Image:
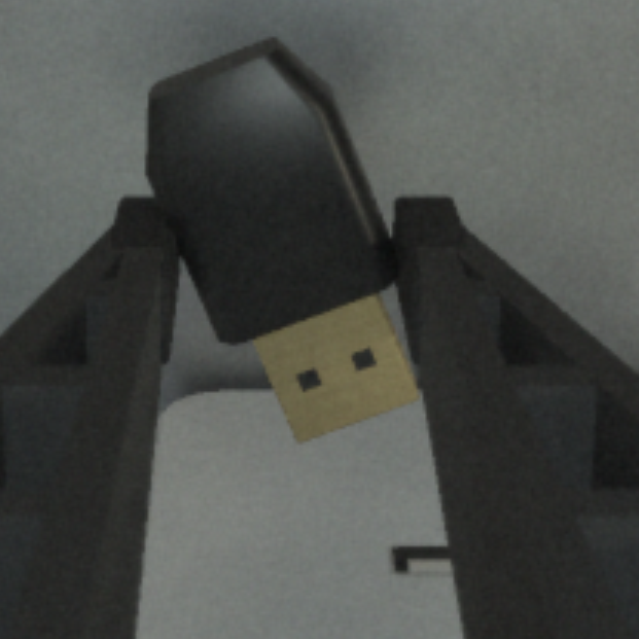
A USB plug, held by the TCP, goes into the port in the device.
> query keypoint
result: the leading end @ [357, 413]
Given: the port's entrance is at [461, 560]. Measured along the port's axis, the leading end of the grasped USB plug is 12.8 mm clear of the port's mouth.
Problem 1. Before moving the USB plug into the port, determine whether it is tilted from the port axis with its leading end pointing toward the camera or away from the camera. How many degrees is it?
away, 2.2 degrees
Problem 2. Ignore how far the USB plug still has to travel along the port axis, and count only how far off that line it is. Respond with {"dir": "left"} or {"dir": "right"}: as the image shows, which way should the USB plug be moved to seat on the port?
{"dir": "right"}
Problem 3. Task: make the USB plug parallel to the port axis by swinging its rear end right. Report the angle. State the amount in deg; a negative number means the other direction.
21.8
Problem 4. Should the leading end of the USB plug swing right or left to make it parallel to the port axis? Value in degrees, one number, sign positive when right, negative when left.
-21.8
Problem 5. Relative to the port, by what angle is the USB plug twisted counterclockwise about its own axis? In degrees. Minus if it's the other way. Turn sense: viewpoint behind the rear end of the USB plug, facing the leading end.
0.2
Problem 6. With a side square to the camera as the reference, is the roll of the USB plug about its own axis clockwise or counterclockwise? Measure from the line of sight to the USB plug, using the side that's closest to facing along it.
clockwise
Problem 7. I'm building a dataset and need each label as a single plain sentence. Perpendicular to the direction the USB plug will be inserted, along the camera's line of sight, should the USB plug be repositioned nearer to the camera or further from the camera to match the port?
It should be repositioned nearer to the camera.
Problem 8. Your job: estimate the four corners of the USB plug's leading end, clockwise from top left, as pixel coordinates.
[296, 425], [416, 381], [420, 400], [297, 445]
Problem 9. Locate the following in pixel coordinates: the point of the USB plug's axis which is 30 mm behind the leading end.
[235, 121]
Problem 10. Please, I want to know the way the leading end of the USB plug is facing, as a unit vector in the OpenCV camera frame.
[0.37, 0.88, 0.30]
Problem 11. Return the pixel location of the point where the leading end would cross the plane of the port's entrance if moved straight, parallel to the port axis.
[355, 537]
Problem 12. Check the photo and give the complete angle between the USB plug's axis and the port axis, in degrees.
21.9 degrees
